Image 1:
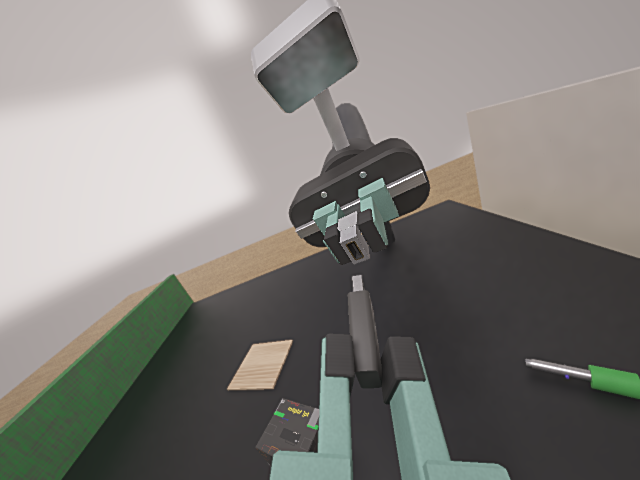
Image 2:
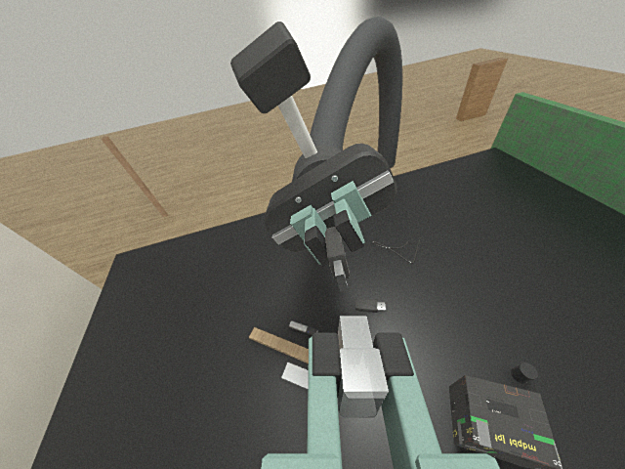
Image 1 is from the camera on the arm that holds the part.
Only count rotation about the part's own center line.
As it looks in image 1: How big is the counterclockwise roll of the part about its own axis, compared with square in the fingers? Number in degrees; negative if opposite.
+16
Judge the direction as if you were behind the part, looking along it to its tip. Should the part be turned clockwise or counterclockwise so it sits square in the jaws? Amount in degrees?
16° clockwise
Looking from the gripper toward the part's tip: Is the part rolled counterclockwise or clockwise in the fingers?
Counterclockwise
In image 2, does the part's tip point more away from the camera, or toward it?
Toward
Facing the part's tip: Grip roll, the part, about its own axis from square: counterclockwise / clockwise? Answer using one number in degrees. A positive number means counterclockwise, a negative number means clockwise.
-16
